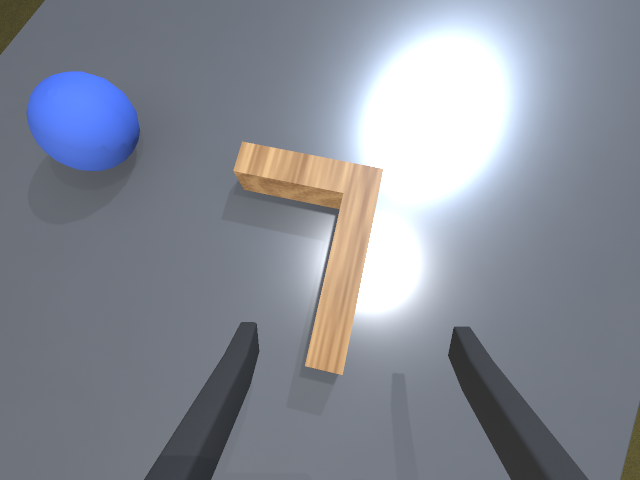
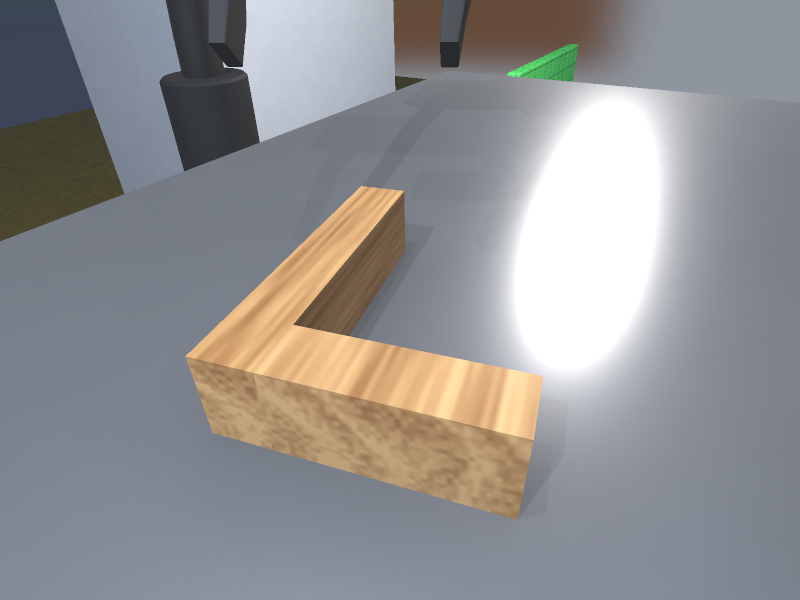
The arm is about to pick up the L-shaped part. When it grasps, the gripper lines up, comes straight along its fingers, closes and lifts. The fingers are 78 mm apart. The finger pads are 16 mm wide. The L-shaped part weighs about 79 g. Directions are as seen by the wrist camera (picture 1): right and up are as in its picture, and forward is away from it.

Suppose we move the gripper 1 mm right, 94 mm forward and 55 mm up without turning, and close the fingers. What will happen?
It's held firmly, and lifts cleanly.
